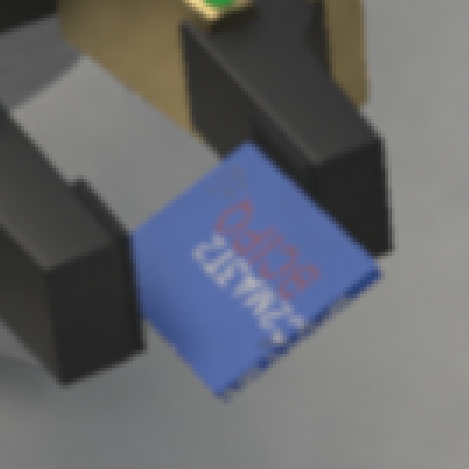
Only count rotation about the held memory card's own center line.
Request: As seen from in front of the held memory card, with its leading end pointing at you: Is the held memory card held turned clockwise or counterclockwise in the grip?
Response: Counterclockwise

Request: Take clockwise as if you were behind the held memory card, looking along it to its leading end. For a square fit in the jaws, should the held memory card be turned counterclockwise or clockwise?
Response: Counterclockwise

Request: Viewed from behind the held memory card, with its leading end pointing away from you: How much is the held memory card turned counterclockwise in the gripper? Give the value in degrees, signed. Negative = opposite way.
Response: -19
